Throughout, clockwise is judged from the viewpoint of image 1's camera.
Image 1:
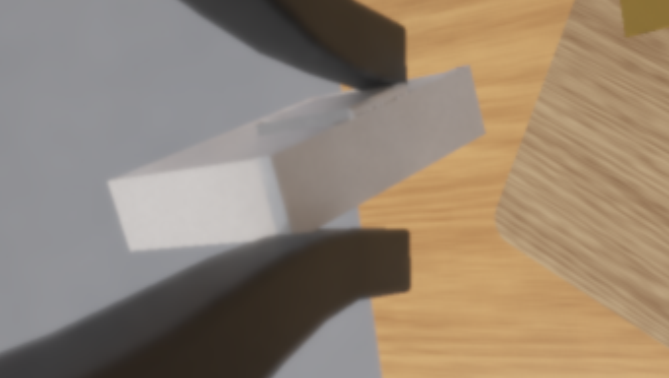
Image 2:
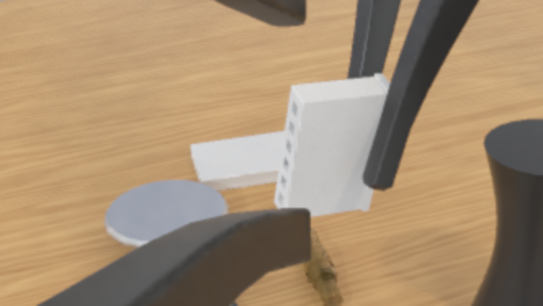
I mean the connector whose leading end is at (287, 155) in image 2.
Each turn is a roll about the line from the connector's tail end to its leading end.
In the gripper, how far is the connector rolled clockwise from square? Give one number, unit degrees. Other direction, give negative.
-19
